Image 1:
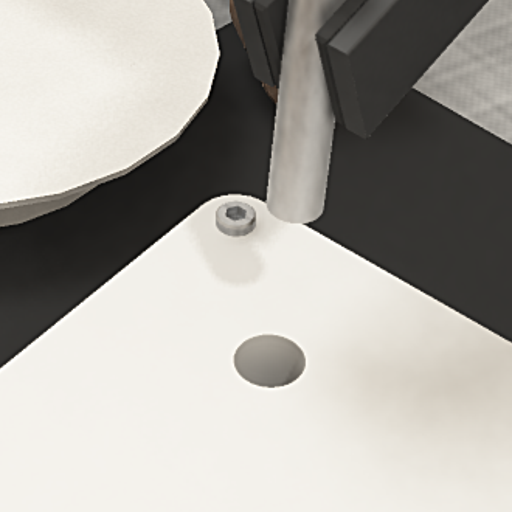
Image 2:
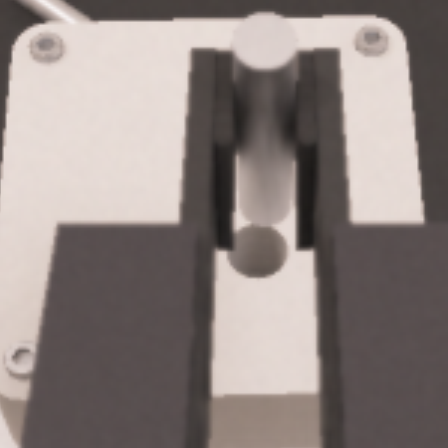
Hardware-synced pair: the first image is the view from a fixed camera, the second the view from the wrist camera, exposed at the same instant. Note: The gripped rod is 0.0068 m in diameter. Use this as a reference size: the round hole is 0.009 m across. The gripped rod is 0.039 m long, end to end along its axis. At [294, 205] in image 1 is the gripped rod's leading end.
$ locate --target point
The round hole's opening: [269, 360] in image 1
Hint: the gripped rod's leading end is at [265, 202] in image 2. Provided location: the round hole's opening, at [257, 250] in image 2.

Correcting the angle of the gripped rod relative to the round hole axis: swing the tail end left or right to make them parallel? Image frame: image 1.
Left
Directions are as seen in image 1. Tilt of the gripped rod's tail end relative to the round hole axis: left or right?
Right
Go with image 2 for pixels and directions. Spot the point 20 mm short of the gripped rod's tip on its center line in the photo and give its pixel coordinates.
[265, 128]
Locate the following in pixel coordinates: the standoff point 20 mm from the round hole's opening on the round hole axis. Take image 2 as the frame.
[256, 178]
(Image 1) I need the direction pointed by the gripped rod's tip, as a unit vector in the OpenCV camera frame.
[-0.04, 0.81, 0.59]
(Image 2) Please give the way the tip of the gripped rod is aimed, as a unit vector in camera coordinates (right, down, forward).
[0.00, 0.46, 0.89]
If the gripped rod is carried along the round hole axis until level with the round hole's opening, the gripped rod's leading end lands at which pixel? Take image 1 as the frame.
[288, 334]
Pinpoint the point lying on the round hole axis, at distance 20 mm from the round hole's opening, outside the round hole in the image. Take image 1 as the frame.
[274, 244]
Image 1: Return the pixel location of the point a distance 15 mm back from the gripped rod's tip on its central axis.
[307, 104]
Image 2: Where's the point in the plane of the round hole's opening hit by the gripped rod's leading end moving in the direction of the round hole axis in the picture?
[265, 282]
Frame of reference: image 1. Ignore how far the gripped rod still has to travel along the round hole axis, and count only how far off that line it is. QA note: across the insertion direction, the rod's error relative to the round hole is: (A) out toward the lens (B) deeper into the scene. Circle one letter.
B
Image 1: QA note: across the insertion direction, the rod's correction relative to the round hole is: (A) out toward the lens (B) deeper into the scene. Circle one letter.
A
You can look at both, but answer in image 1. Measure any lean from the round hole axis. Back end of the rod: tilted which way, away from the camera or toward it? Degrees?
Away from the camera, 4.0°
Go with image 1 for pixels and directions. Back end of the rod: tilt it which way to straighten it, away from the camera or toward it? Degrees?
Toward the camera, 4.0°
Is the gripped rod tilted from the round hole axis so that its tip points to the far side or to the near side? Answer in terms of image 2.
Far side
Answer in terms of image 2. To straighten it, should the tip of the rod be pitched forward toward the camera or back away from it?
The tip should be pitched forward toward the camera.
